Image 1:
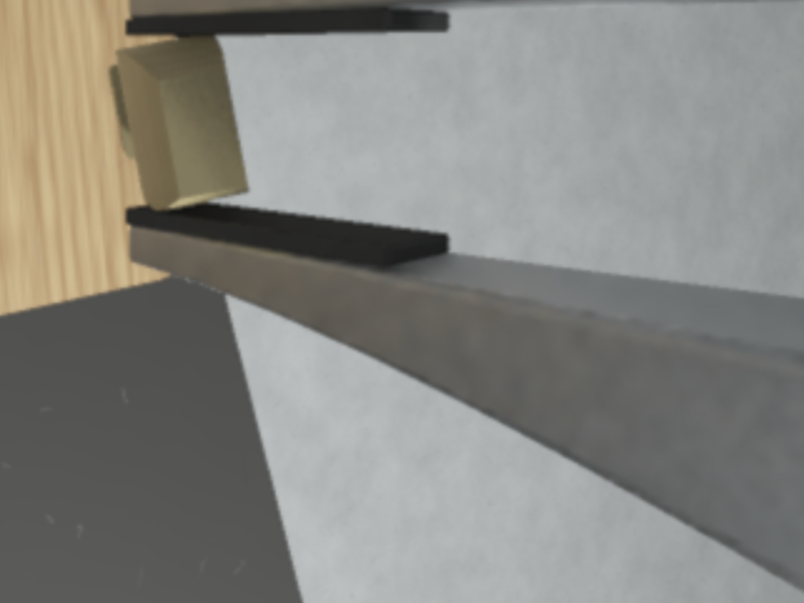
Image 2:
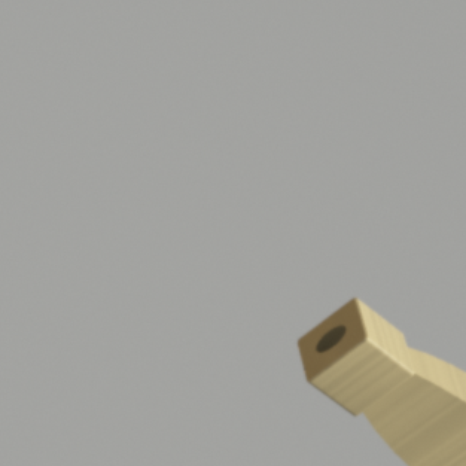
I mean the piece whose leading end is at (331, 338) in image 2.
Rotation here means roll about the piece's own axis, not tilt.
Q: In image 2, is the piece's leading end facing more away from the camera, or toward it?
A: Toward
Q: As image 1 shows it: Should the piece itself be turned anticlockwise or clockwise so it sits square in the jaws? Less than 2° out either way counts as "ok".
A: Clockwise
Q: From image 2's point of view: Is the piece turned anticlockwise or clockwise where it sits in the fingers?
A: Clockwise
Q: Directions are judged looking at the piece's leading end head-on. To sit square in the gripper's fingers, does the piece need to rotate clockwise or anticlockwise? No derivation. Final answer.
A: Anticlockwise
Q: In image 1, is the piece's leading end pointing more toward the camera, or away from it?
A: Away
